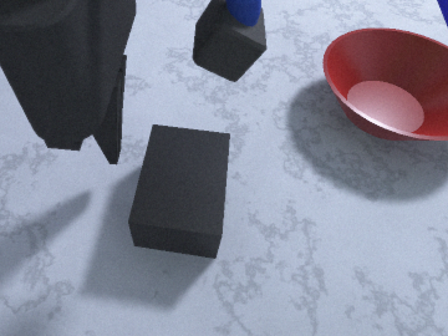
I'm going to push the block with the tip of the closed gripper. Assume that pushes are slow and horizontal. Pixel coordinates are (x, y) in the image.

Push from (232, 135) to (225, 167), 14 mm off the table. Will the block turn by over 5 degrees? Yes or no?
Yes
